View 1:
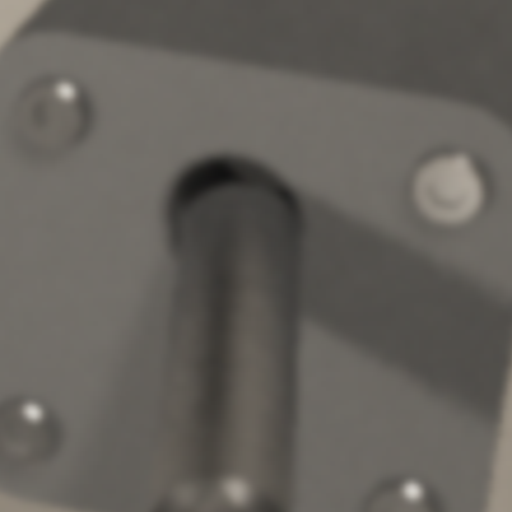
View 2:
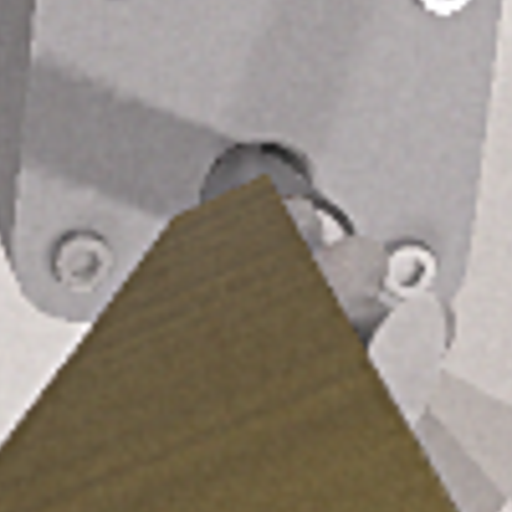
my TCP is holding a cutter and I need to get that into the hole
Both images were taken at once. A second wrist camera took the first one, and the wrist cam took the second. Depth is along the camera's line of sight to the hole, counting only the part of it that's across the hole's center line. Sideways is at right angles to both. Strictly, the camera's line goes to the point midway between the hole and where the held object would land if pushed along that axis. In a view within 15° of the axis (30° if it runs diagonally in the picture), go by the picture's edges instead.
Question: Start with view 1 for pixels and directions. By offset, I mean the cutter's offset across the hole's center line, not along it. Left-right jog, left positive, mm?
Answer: 1 mm
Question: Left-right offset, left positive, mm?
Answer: -1 mm
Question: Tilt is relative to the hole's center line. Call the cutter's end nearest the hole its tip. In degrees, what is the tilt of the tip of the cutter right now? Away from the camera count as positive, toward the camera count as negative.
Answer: -7°
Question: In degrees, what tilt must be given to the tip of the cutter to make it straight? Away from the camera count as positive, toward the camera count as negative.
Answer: +7°
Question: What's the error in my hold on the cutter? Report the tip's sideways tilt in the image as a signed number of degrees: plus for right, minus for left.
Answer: -12°
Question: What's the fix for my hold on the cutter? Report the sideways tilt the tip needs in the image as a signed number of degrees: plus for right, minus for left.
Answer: 12°
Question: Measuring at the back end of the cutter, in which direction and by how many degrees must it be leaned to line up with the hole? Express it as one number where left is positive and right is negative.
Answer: +12°
